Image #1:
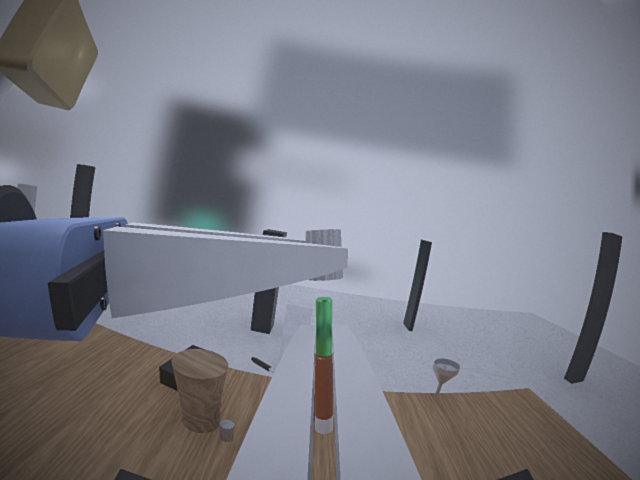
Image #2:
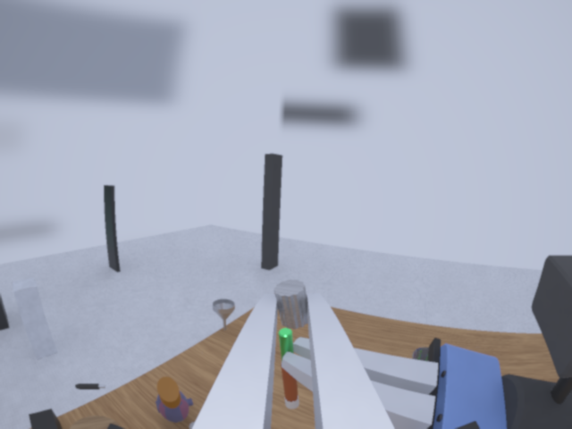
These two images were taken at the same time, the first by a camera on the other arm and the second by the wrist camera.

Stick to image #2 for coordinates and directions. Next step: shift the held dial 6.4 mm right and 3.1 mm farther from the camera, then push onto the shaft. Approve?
No. That move goes the wrong way. Swing the held dial's back end 6° right, pivoting on its leading end. Shift the held dial 6.4 mm left and 3.1 mm farther from the camera. Then guide it straight on.

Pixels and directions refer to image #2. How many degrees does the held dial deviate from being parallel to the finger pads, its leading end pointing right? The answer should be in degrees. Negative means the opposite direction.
8
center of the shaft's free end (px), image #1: (324, 298)
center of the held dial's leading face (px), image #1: (325, 278)
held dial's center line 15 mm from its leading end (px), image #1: (323, 246)
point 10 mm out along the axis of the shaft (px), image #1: (324, 278)
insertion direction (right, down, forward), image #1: [0.00, 1.00, 0.03]
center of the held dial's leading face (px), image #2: (295, 319)
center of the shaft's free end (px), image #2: (285, 331)
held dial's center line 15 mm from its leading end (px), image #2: (291, 298)
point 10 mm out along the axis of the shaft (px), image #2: (284, 319)
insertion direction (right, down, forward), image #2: [0.06, 0.97, 0.25]
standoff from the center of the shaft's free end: 11.3 mm
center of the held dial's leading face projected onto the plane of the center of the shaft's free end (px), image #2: (296, 334)
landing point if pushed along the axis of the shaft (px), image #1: (325, 302)

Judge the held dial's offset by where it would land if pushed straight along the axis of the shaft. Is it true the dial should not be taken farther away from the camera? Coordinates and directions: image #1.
No

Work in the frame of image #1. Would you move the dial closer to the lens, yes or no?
No
